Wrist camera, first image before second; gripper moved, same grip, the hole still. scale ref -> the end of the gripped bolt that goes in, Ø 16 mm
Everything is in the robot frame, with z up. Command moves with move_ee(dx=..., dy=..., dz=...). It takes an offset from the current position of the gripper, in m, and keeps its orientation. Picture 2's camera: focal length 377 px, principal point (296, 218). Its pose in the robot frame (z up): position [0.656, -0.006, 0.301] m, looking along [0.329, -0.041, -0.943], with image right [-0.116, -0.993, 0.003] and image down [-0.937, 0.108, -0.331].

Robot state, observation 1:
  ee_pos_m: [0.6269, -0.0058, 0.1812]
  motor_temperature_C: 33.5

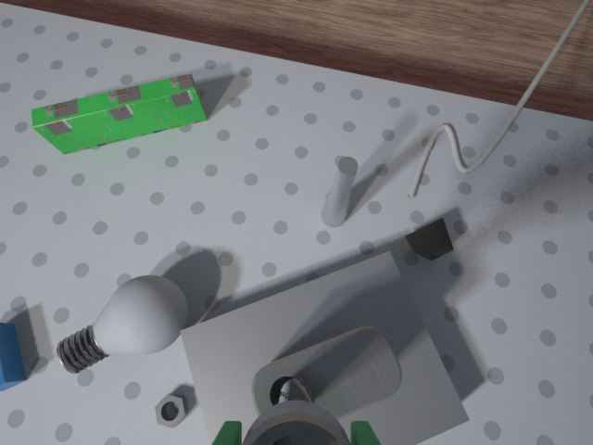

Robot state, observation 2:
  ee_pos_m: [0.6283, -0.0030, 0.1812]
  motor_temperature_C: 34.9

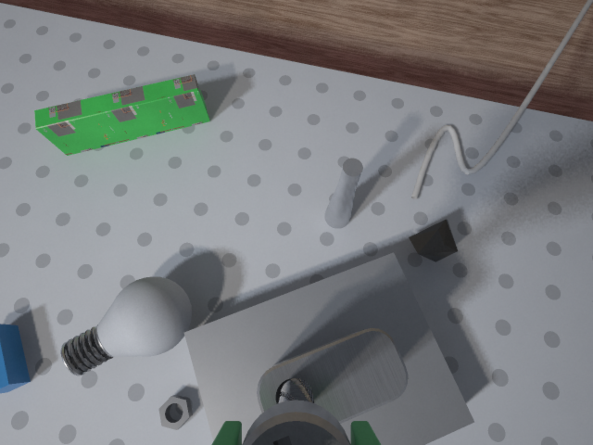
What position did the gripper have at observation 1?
[0.6269, -0.0058, 0.1812]

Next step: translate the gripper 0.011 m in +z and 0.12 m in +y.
move_ee(dx=0.0000, dy=0.1200, dz=0.0110)
